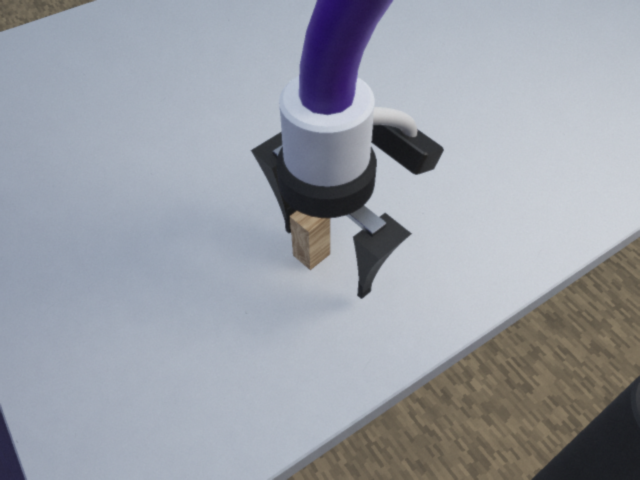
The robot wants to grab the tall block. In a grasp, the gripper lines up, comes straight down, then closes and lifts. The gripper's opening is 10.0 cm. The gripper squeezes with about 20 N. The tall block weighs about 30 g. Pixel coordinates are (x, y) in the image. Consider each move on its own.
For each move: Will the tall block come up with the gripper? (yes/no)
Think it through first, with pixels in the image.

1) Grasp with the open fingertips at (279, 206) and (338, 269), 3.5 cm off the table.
Way in: clear.
The fingers overlap it by 3.0 cm from their tips.
Width at the pads: 2.7 cm
Once gripped, the pads press on it about 5° from head-on.
Weight: about 30 g
Center of mass: (310, 236), 0.4 cm horizontally from the middle of where it's gripped
The pads can hold that.
Answer: yes

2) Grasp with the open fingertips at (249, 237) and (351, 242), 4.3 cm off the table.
Way in: clear.
The fingers overlap it by 2.2 cm from their tips.
They meet a corner or a slope.
That's too steep for friction to hold.
Answer: no

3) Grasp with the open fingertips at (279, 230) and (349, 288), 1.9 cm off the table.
Way in: clear.
The fingers overlap it by 4.6 cm from their tips.
Width at the pads: 2.7 cm
Once gripped, the pads press on it about 5° from head-on.
Weight: about 30 g
Center of mass: (310, 236), 1.3 cm horizontally from the middle of where it's gripped
The pads can hold that.
Answer: yes

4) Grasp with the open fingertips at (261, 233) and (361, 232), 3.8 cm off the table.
Way in: clear.
The fingers overlap it by 2.8 cm from their tips.
Width at the pads: 3.8 cm
Once gripped, the pads press on it head-on.
Weight: about 30 g
Center of mass: (310, 236), 0.1 cm horizontally from the middle of where it's gripped
The pads can hold that.
Answer: yes

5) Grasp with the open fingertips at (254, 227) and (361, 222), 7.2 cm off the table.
Way in: clear.
Between the pads: nothing. They close 0.6 cm short of it.
Answer: no
